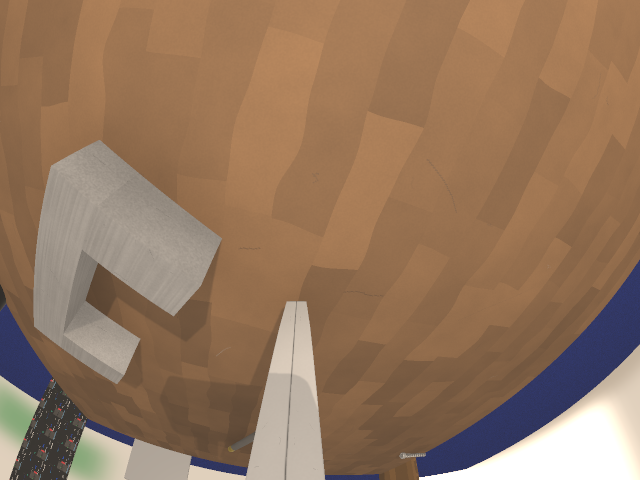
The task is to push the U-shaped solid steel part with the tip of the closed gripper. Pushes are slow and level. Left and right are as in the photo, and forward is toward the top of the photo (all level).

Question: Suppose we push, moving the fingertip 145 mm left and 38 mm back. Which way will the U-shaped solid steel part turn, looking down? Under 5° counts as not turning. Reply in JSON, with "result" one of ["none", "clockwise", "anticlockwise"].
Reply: {"result": "clockwise"}

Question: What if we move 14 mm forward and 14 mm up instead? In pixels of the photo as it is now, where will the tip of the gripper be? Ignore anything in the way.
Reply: (294, 310)
